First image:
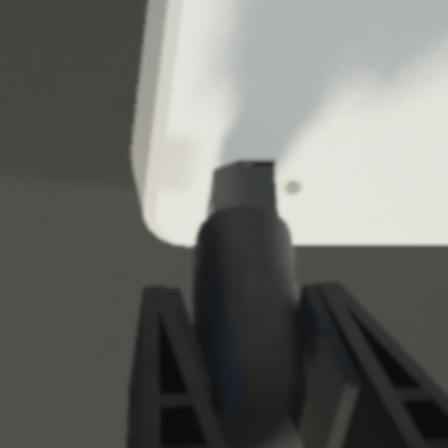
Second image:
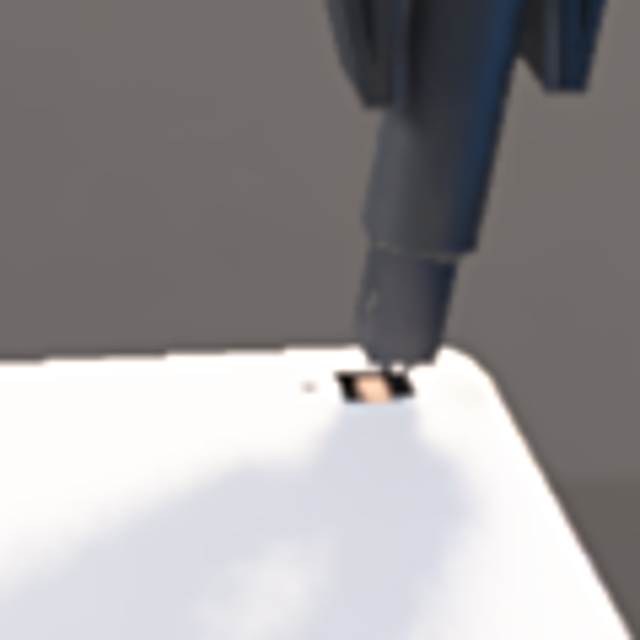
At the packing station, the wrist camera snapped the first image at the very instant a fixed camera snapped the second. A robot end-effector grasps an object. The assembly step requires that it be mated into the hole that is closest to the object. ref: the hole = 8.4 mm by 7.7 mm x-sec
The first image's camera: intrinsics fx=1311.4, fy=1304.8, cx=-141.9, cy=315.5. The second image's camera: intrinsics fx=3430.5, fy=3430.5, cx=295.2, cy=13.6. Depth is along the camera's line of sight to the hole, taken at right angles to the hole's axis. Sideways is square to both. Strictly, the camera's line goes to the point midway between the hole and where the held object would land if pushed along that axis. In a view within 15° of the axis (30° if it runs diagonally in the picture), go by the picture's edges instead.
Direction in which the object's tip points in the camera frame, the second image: [-0.18, 0.94, 0.28]
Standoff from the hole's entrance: 4.2 mm
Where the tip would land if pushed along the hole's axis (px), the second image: x=393, y=394
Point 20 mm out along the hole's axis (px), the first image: x=271, y=282
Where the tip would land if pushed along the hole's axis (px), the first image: x=233, y=171
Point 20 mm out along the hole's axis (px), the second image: x=381, y=190
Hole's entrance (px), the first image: x=240, y=187
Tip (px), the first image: x=239, y=190
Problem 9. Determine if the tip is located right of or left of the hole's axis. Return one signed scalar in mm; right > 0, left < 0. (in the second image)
+1.7
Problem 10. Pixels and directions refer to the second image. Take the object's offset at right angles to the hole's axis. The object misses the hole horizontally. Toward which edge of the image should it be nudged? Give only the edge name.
left
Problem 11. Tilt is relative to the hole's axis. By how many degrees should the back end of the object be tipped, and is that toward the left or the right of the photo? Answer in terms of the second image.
9°, toward the left.
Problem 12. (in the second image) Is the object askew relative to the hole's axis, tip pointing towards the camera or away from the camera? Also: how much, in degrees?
1° towards
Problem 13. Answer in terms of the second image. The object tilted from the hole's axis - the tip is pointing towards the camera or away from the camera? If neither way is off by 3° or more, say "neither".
neither
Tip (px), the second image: x=394, y=353
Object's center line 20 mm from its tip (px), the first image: x=243, y=284
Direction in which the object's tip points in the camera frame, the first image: [0.20, -0.61, 0.76]
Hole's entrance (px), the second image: x=376, y=385
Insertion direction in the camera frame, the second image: [-0.02, 0.96, 0.29]
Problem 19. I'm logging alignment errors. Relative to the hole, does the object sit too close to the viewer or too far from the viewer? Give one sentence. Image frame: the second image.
It sits too close to the viewer.
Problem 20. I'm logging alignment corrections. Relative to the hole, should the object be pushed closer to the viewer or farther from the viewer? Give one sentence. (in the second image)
It should be pushed farther from the viewer.
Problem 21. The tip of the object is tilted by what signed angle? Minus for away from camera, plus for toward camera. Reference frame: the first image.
-4°
